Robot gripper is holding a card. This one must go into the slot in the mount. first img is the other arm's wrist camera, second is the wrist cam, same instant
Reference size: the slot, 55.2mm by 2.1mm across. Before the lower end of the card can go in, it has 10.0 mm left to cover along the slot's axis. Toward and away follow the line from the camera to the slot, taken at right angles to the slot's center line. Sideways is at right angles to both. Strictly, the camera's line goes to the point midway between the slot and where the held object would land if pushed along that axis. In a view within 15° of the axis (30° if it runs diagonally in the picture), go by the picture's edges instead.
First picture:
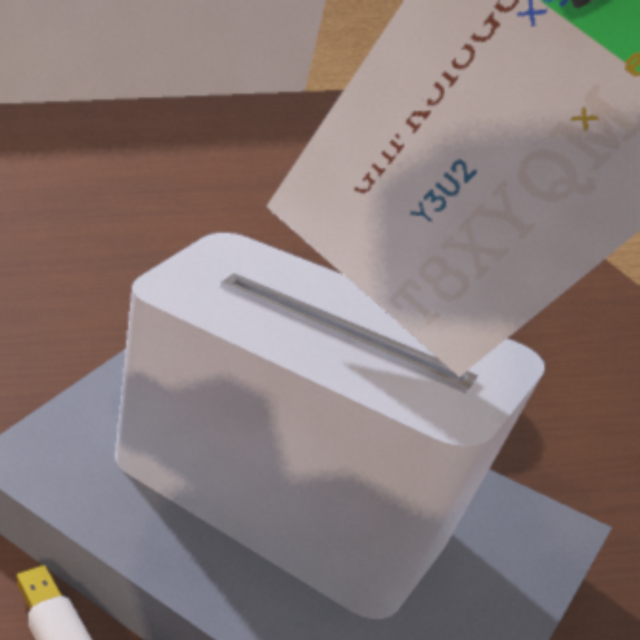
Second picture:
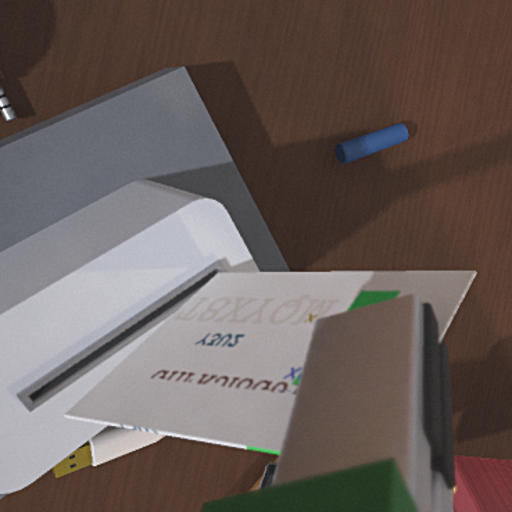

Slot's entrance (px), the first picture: [340, 324]
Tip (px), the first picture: [360, 288]
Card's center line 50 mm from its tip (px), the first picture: [549, 78]
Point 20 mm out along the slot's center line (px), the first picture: [366, 242]
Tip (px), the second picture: [151, 335]
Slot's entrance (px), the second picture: [134, 329]
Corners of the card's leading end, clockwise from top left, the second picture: [68, 410], [214, 275], [216, 277], [70, 412]
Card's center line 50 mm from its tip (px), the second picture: [296, 344]
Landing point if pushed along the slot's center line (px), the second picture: [139, 325]
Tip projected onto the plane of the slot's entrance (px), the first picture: [347, 327]
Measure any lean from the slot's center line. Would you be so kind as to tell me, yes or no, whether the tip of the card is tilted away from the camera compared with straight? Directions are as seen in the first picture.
Yes
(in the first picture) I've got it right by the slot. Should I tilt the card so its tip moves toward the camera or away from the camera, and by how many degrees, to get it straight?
Tip toward the camera, 8°
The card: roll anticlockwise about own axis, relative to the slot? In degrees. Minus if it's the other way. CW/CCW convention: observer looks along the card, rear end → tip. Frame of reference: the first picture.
-1
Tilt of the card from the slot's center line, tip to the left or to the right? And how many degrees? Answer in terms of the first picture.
Left, 20 degrees
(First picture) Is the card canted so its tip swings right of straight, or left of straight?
Left
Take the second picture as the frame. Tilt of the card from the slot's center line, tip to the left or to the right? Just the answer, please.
Left
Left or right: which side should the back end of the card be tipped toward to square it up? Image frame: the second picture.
Left
